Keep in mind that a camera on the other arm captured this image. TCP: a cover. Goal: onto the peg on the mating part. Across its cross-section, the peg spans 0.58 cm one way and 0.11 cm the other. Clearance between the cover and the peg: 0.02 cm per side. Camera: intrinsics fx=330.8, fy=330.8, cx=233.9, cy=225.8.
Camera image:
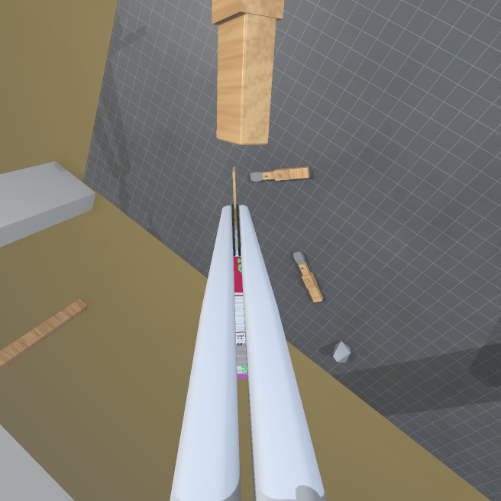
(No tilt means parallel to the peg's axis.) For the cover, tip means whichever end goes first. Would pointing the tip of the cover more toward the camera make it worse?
Yes
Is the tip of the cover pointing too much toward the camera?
Yes
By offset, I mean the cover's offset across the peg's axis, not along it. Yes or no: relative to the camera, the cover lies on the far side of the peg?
No
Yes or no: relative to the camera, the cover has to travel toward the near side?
No
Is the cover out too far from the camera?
No
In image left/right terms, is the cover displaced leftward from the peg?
No
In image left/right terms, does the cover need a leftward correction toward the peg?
Yes
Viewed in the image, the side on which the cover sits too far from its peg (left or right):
Right
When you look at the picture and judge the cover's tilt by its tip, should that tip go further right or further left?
The tip should go further right.
